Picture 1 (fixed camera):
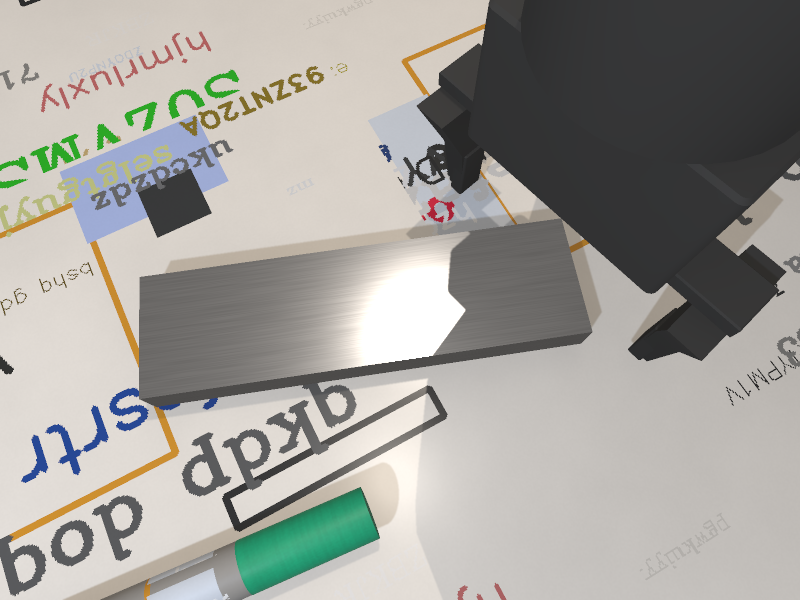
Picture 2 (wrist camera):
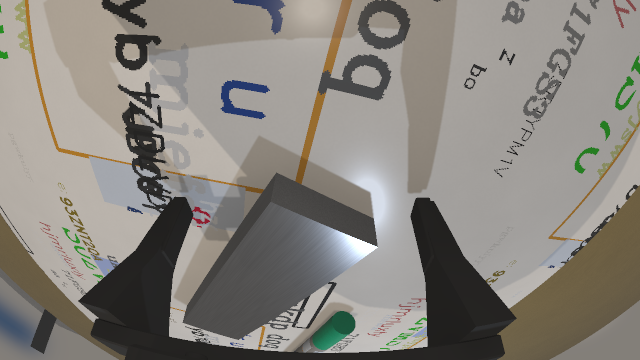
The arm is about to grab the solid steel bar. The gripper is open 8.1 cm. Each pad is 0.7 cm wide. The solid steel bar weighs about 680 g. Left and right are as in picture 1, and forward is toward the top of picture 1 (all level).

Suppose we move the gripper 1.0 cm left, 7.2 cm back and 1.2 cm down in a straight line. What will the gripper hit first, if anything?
The solid steel bar
